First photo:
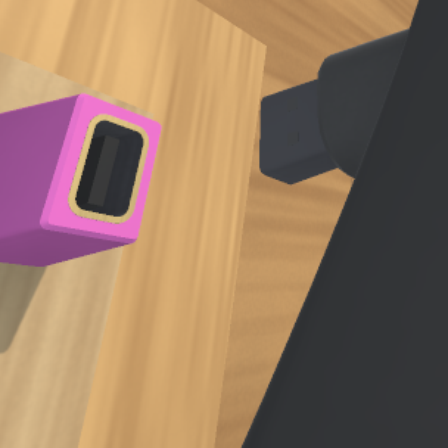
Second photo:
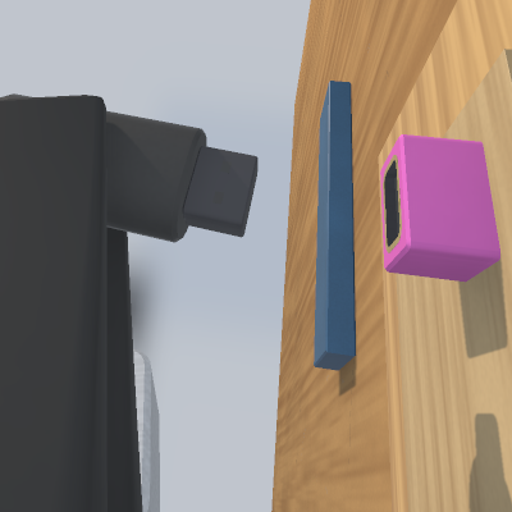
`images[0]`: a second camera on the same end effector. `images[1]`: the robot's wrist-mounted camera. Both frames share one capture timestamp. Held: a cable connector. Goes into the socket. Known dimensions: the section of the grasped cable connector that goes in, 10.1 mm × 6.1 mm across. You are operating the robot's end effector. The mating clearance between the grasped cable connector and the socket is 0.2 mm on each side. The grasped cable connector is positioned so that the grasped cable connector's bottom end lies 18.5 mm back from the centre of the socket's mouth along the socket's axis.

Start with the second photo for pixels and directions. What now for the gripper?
Tilt the cable connector's tail end 5° toward the bottom of the picture and 3° nearer to the camera, pivoting on its leading end. Move the cable connector 1.2 mm toward the top of the picture and 1.1 mm further from the camera. Then slide it straight in.

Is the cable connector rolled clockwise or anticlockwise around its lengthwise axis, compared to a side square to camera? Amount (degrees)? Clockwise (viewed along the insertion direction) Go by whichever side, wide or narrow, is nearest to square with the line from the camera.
21° anticlockwise

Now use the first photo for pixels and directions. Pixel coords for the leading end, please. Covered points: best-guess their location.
(276, 141)

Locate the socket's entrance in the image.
(111, 168)

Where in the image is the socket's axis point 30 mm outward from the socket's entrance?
(372, 102)

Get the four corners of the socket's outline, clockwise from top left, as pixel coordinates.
(97, 117), (145, 134), (125, 219), (71, 207)

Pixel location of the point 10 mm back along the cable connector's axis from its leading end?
(361, 111)

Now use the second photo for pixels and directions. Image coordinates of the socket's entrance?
(391, 203)

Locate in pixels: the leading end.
(251, 196)

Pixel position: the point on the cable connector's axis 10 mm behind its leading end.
(179, 181)

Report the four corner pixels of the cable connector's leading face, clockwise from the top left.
(258, 153), (257, 172), (243, 240), (243, 225)

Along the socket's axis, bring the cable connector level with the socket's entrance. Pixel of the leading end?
(393, 212)

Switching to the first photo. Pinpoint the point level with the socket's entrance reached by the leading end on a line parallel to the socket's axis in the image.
(112, 182)

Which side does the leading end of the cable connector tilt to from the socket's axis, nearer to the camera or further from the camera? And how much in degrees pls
2° nearer

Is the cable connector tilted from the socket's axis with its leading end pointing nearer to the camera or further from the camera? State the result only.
Nearer

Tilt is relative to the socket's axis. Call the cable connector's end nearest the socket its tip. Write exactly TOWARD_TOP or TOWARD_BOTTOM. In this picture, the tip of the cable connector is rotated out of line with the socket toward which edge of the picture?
TOWARD_BOTTOM
